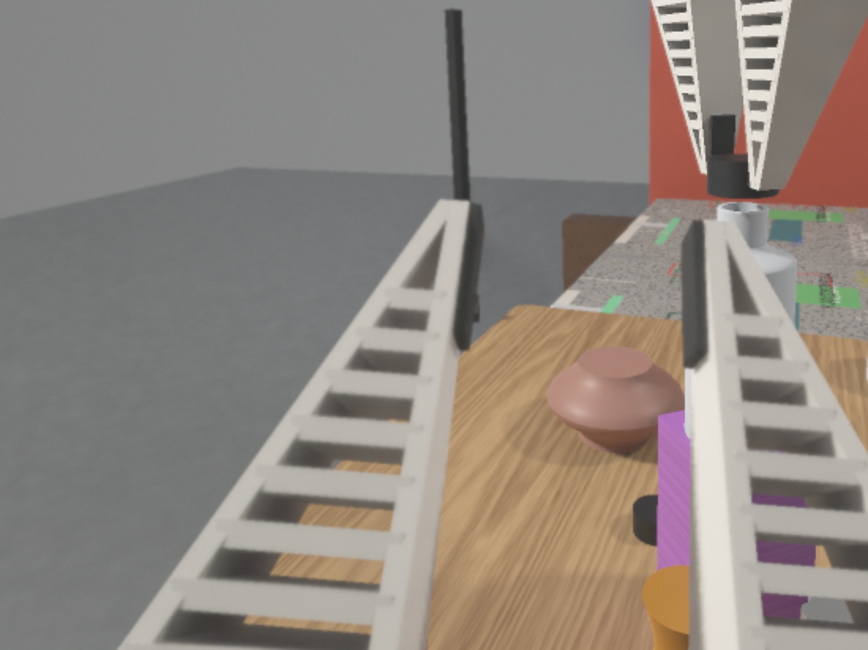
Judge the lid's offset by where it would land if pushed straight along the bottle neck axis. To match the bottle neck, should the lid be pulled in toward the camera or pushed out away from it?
Pushed out
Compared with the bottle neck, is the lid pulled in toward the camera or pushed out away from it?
Pulled in
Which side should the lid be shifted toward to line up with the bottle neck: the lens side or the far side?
the far side
